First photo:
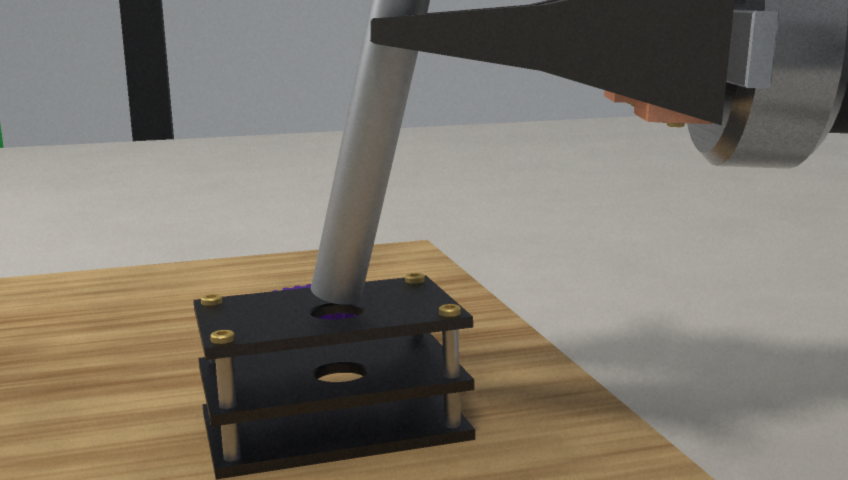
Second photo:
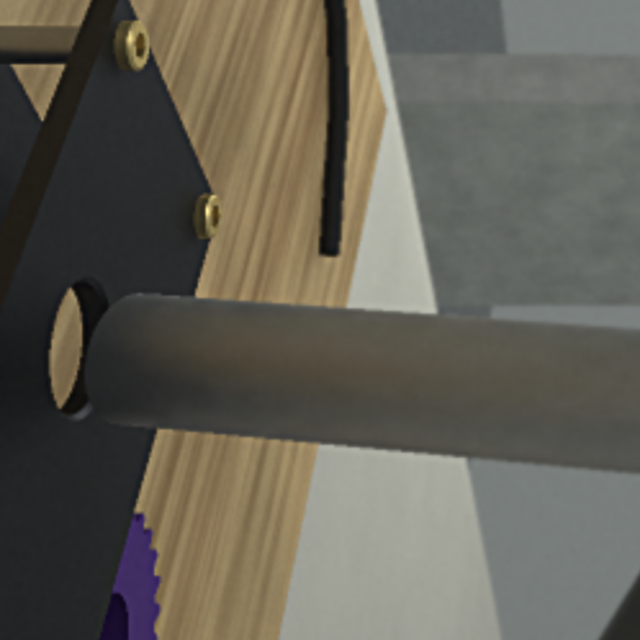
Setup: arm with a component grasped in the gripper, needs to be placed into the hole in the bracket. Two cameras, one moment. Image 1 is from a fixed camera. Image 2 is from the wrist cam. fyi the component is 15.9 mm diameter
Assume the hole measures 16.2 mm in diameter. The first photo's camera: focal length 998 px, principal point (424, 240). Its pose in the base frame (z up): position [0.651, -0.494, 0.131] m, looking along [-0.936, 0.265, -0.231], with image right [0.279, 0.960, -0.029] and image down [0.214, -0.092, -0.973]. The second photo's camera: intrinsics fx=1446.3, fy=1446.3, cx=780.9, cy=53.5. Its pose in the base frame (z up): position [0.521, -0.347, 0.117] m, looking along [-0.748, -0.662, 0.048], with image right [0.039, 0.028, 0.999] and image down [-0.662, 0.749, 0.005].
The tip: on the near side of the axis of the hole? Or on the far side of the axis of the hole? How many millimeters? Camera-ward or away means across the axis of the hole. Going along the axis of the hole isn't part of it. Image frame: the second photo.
2 mm to the far side
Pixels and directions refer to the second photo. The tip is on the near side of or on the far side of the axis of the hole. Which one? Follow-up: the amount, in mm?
2 mm to the far side
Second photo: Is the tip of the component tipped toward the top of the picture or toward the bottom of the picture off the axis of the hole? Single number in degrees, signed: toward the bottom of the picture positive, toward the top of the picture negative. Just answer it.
-4
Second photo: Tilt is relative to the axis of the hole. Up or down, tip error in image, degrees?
Up 4°
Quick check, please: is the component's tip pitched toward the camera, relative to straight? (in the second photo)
No
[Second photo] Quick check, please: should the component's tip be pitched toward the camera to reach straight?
Yes
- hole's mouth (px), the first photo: (337, 310)
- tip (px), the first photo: (336, 292)
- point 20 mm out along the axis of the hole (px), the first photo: (333, 247)
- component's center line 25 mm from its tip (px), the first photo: (352, 218)
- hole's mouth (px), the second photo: (82, 347)
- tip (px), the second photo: (130, 358)
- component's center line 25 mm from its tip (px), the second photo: (310, 373)
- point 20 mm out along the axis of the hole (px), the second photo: (248, 346)
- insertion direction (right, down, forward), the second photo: [-1.00, -0.01, -0.05]
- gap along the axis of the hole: 5 mm
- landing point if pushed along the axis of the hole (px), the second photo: (86, 358)
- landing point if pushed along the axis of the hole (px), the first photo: (337, 308)
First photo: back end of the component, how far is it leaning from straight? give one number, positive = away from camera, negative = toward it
-10°
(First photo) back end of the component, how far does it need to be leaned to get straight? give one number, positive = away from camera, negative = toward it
+10°
